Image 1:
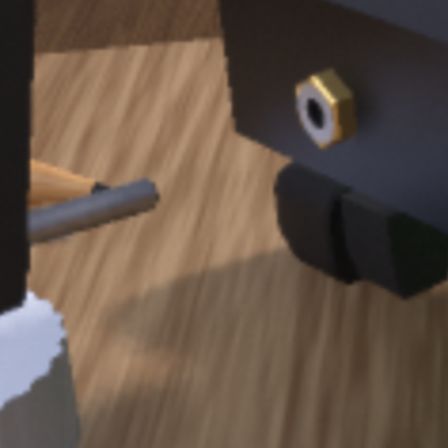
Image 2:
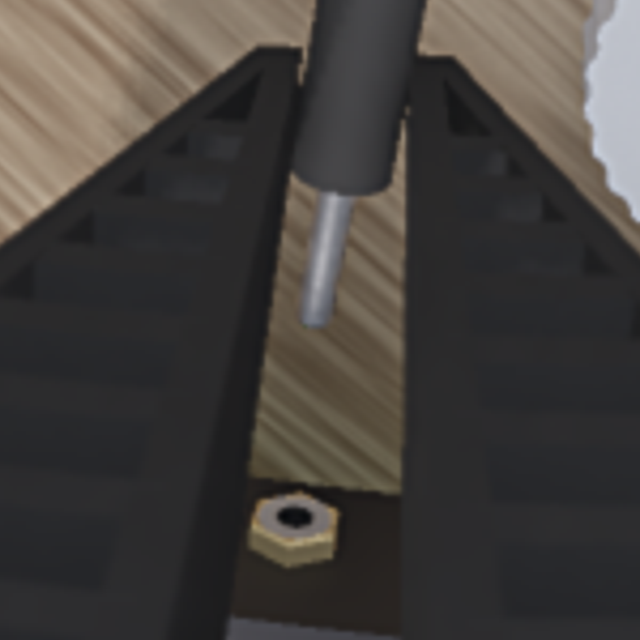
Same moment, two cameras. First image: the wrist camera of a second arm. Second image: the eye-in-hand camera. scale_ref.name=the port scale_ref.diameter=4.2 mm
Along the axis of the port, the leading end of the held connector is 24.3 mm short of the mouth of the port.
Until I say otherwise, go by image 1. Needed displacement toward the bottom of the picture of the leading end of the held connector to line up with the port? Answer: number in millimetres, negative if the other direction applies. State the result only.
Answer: -1.9
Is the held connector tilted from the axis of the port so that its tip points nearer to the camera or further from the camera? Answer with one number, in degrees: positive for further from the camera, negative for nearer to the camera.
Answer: -4
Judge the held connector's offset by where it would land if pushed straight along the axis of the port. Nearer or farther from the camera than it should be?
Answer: farther
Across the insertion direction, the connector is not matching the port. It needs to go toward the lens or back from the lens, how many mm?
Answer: Toward the lens, 1.5 mm.
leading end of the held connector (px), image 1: (154, 192)
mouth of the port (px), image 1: (315, 113)
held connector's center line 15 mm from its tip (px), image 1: (38, 226)
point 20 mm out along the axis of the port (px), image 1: (183, 164)
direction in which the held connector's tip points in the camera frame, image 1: [0.83, -0.16, 0.53]
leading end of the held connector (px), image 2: (312, 321)
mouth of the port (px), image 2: (295, 517)
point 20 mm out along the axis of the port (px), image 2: (303, 366)
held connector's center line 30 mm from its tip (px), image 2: (360, 62)
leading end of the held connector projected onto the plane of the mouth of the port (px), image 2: (302, 505)
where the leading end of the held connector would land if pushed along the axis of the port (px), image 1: (315, 129)
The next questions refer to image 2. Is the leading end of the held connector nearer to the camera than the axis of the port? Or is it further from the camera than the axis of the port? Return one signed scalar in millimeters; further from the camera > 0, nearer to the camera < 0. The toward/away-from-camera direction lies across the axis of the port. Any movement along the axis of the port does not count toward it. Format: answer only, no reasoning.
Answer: 2.3
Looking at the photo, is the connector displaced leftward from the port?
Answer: No
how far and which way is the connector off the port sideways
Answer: 0.7 mm right
